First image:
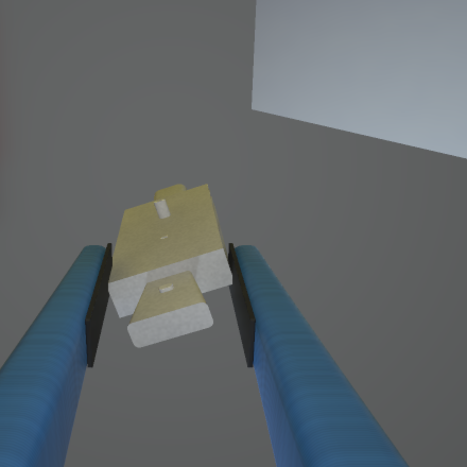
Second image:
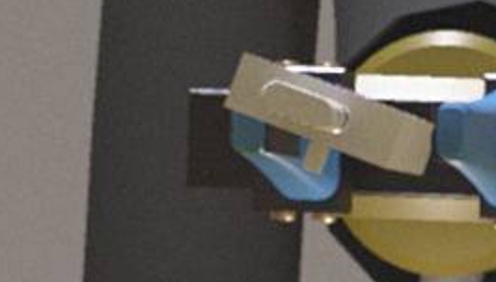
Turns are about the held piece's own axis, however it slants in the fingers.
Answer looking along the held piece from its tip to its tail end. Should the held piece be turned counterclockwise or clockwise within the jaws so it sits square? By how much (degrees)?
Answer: 19 degrees counterclockwise
